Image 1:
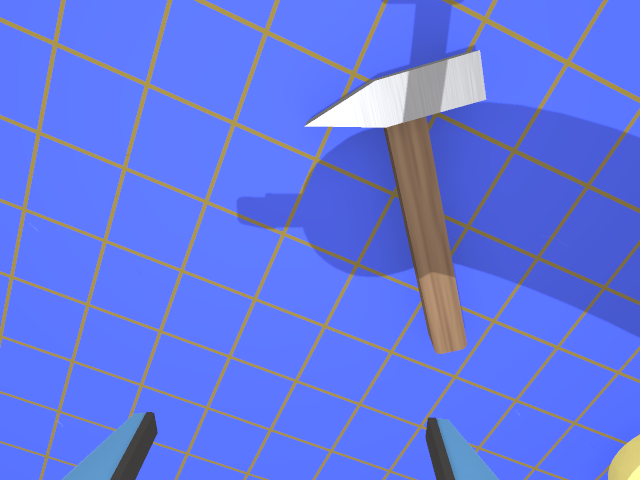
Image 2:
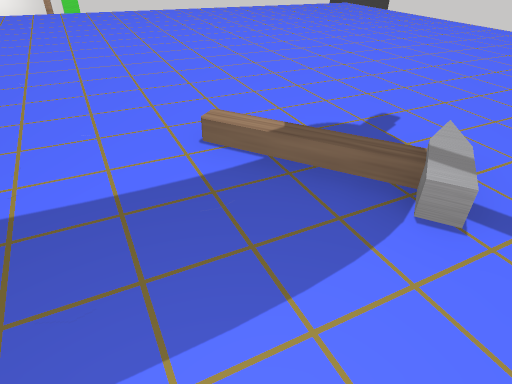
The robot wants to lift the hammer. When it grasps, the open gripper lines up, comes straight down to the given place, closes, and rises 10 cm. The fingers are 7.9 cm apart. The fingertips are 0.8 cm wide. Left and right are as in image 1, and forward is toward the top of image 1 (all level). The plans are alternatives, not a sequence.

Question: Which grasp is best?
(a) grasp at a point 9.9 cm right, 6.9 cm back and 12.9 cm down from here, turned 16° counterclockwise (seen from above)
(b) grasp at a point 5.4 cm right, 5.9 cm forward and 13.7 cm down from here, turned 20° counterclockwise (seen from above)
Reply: (b)

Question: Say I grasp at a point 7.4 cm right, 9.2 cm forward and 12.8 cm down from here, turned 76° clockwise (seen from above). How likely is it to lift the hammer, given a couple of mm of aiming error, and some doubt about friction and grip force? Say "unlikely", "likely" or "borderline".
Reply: likely

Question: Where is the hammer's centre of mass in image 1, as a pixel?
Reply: (408, 111)

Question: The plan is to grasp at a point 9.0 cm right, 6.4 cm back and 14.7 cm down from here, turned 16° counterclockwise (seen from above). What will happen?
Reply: A finger hits the table on the way in.

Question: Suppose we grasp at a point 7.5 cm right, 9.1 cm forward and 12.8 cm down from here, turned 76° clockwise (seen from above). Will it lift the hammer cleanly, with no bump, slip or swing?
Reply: Yes
